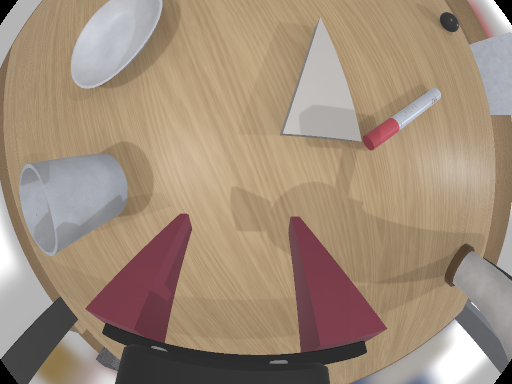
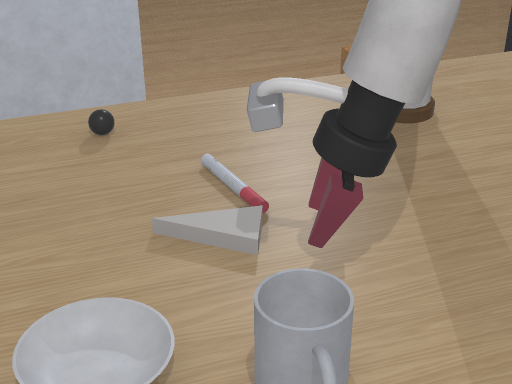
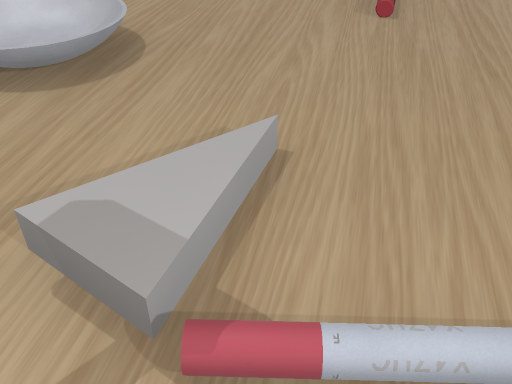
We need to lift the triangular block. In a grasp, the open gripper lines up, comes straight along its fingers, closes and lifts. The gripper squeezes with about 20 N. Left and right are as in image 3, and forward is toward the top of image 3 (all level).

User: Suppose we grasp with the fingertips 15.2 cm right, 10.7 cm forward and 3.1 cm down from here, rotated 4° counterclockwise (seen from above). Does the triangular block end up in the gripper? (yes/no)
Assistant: no
